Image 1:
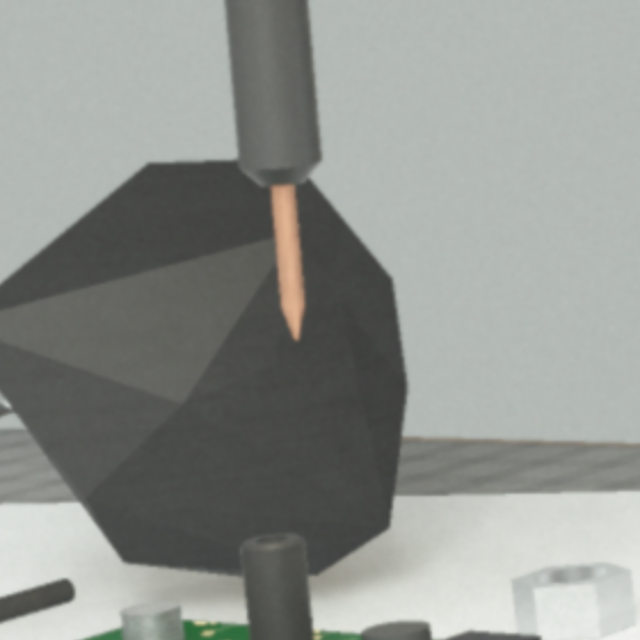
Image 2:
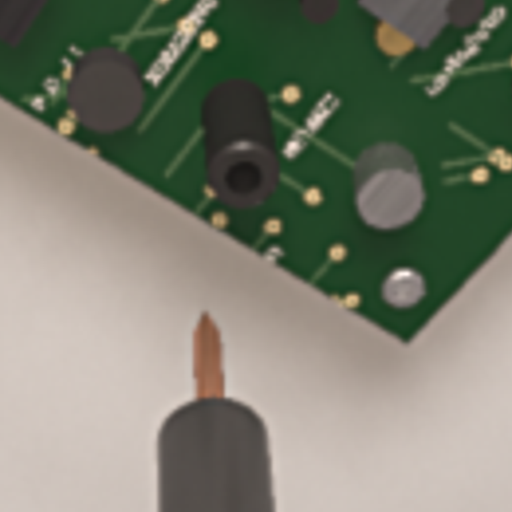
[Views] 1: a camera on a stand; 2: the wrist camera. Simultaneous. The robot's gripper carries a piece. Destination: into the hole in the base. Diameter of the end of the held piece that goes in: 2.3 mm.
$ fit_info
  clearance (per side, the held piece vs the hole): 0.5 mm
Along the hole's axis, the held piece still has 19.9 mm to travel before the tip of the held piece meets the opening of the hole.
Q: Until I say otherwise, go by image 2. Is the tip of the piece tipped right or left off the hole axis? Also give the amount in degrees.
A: Right, 1°
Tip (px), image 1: (296, 338)
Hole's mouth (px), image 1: (271, 539)
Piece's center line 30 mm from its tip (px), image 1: (270, 42)
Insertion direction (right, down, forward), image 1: [0.10, 0.99, 0.04]
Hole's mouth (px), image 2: (243, 178)
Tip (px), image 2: (205, 312)
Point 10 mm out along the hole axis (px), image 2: (251, 239)
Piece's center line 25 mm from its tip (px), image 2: (216, 504)
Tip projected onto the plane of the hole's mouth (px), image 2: (193, 185)
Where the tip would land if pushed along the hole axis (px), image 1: (316, 534)
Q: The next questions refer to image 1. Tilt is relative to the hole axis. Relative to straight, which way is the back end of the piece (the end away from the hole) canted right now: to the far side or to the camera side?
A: Camera side
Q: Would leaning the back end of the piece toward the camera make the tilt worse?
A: Yes
